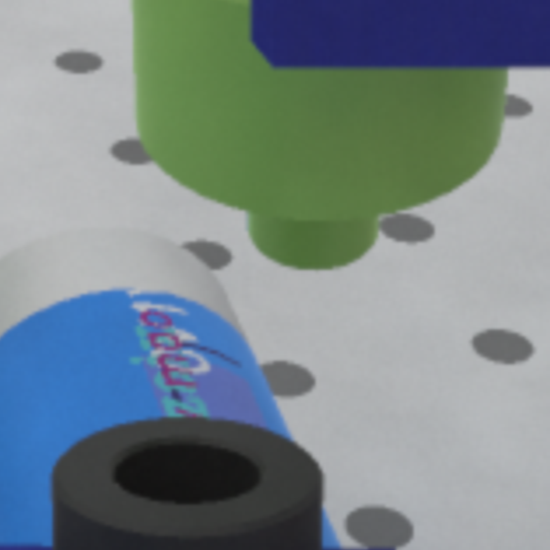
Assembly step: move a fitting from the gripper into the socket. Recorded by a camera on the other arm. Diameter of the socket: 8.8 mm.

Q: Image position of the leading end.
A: (312, 232)
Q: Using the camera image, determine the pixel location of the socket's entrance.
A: (186, 469)
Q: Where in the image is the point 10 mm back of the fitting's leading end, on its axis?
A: (317, 97)
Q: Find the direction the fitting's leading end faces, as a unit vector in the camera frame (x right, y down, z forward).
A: [0.07, 0.78, 0.62]
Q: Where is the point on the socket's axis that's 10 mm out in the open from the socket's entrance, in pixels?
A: (186, 314)
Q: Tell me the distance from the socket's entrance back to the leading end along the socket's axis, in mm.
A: 12
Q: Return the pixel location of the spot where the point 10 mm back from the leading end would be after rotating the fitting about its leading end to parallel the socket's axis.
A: (316, 76)
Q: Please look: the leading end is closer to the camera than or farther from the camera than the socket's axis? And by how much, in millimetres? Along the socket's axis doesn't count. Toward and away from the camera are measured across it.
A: 10 mm farther
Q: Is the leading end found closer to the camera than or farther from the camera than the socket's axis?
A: farther
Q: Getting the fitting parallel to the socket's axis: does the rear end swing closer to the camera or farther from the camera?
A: farther
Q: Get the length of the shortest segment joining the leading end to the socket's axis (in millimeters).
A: 12
